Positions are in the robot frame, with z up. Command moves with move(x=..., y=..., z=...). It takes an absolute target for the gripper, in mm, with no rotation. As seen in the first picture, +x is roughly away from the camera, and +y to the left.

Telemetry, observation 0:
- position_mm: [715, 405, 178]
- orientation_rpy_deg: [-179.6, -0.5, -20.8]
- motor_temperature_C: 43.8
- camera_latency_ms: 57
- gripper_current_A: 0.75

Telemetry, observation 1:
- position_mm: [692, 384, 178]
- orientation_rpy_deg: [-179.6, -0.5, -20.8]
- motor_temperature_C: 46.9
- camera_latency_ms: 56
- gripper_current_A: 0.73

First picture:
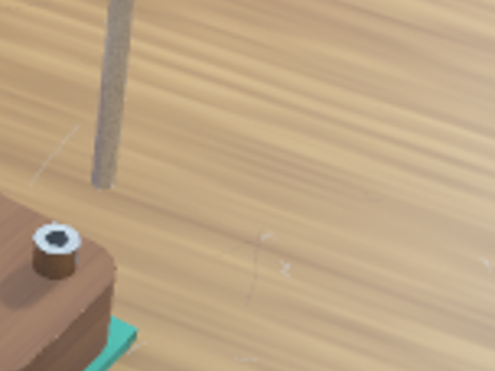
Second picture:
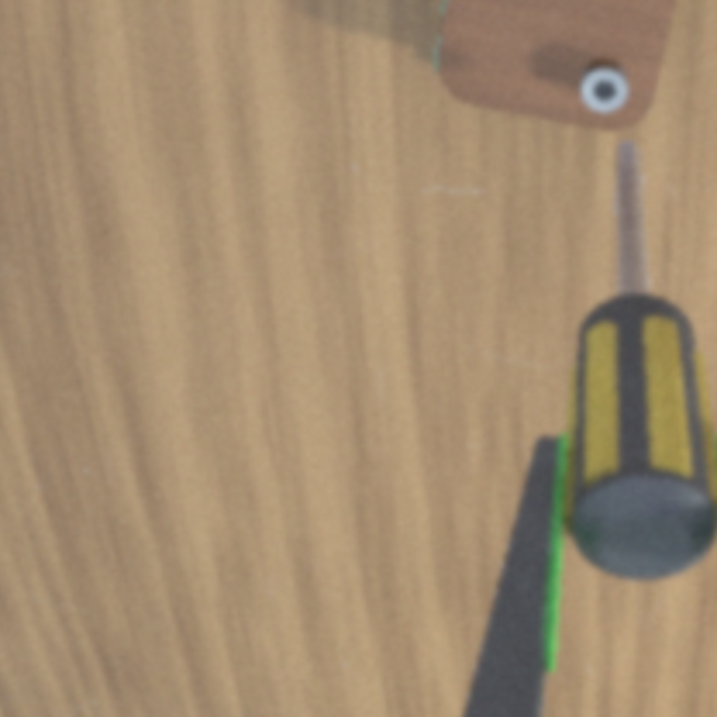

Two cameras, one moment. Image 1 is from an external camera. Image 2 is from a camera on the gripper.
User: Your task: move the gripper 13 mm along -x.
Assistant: move(x=679, y=384, z=178)
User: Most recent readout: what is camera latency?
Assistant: 56 ms
